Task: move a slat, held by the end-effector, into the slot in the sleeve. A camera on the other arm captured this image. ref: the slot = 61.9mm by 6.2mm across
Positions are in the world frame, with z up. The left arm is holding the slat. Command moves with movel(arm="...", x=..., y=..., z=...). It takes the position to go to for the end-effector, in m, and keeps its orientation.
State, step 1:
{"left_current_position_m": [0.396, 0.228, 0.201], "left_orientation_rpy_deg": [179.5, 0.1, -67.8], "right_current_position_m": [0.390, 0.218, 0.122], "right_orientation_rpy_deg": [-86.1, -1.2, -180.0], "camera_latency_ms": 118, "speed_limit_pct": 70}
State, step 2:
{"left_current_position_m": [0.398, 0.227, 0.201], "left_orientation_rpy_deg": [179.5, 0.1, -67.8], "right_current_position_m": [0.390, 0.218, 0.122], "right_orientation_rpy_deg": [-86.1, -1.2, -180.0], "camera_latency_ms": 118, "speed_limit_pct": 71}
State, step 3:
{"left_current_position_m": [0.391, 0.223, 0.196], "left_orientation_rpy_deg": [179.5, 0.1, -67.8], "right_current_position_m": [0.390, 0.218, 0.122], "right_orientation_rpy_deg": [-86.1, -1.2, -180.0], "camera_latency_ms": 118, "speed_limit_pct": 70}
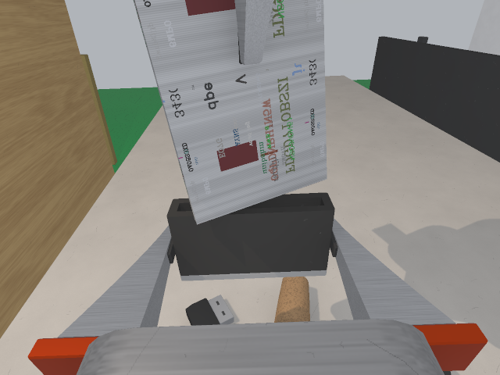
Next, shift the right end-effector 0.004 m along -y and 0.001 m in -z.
movel(arm="right", x=0.390, y=0.214, z=0.121)

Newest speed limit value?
70%
